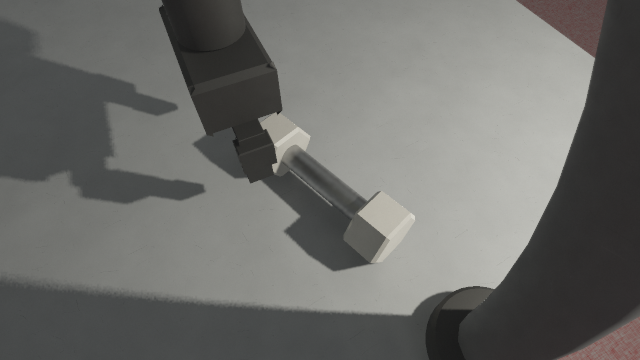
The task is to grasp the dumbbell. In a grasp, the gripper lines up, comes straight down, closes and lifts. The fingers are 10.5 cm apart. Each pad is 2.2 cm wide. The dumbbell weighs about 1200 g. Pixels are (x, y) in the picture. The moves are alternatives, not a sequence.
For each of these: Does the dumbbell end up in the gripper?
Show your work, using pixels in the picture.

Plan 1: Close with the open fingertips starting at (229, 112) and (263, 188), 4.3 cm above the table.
Way in: clear.
The fingers overlap it by 0.4 cm from their tips.
They meet a corner or a slope.
That's too steep for friction to hold.
Answer: No.

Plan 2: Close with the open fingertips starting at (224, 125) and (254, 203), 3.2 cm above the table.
Way in: clear.
Between the pads: nothing. They close 0.2 cm to the side of it.
Answer: No.

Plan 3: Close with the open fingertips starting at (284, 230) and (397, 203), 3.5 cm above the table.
Way in: a finger hits the dumbbell at (403, 207).
Answer: No.

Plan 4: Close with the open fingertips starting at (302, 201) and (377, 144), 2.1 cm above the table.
Way in: clear.
The fingers overlap it by 1.8 cm from their tips.
Width at the pads: 2.3 cm
Once gripped, the pads press on it head-on.
Weight: about 1200 g
Center of mass: (325, 182), 0.2 cm horizontally from the middle of where it's gripped
The pads can hold that.
Answer: Yes.

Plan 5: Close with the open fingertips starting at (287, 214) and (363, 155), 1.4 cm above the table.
Way in: clear.
The fingers overlap it by 2.5 cm from their tips.
Width at the pads: 2.3 cm
Once gripped, the pads press on it head-on.
Weight: about 1200 g
Center of mass: (325, 182), 0.4 cm horizontally from the middle of where it's gripped
The pads can hold that.
Answer: Yes.
